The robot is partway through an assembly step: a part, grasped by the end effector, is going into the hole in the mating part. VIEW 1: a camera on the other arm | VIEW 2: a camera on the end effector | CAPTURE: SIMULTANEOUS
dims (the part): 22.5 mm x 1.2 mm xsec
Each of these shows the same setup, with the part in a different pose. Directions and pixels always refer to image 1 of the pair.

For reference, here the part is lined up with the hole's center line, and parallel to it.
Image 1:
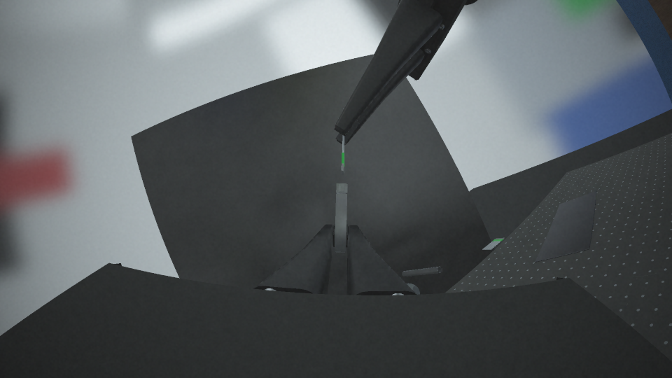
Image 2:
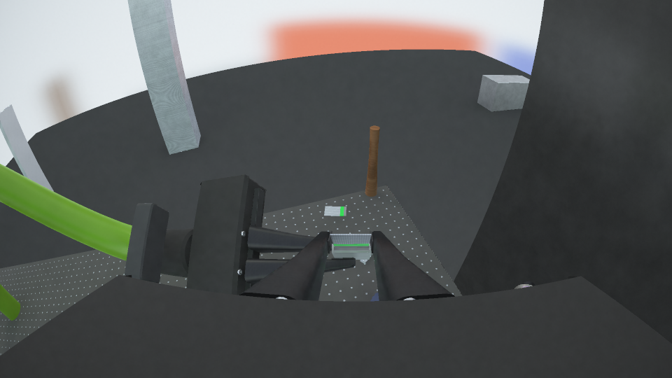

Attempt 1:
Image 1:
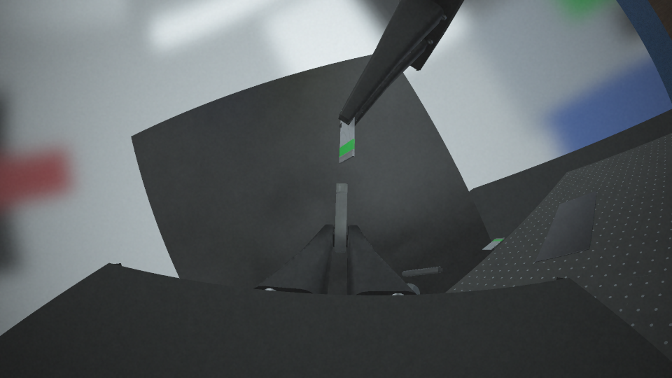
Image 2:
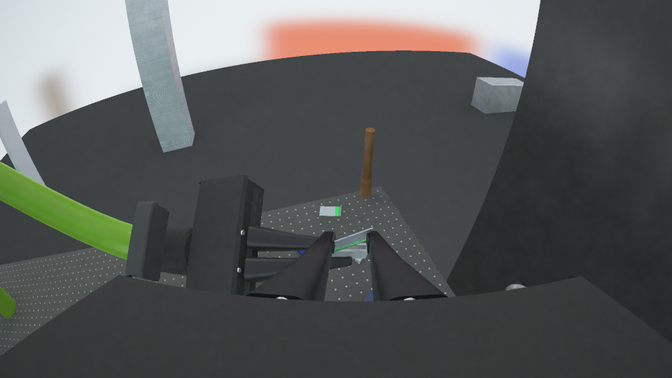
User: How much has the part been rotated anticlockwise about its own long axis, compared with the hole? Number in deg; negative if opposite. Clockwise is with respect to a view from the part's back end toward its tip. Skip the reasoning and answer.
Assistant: 21
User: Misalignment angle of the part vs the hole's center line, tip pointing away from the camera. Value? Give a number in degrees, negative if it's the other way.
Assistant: -4
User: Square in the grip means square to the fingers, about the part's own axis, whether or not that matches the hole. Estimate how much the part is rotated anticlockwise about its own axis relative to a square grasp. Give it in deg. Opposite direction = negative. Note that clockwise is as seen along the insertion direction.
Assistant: 21
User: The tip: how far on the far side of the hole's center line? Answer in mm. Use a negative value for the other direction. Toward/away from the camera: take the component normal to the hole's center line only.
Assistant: 0
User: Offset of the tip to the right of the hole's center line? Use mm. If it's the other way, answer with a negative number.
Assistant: 2
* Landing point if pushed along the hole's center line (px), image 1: [345, 185]
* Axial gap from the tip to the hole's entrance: 15 mm
